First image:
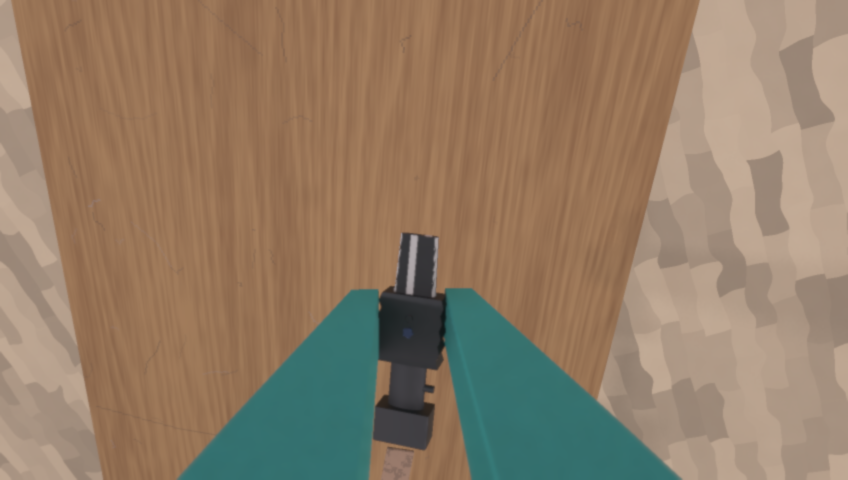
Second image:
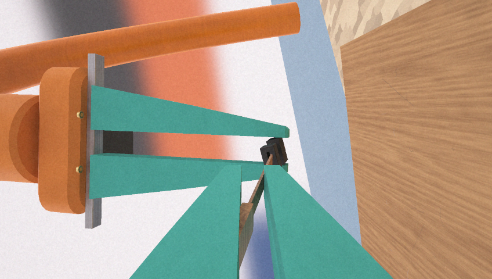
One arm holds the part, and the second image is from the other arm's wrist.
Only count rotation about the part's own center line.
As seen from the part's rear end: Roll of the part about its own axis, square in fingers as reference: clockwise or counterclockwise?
Clockwise

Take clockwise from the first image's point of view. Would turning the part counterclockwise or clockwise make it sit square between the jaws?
Counterclockwise

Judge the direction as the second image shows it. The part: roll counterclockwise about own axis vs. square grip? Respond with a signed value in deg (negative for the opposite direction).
16

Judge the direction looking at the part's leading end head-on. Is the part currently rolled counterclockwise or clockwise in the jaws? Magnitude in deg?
Counterclockwise, 16 degrees
